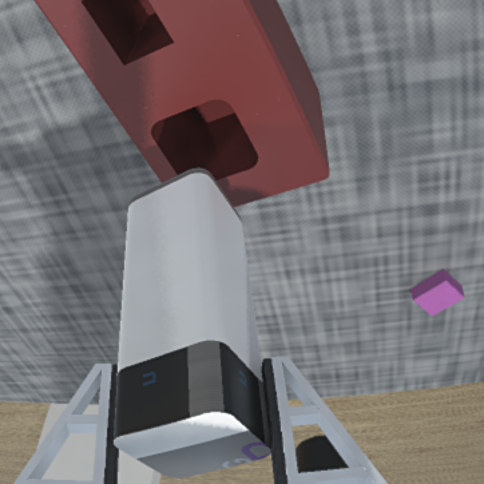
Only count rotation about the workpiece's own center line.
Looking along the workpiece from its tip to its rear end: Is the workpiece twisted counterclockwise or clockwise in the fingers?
clockwise
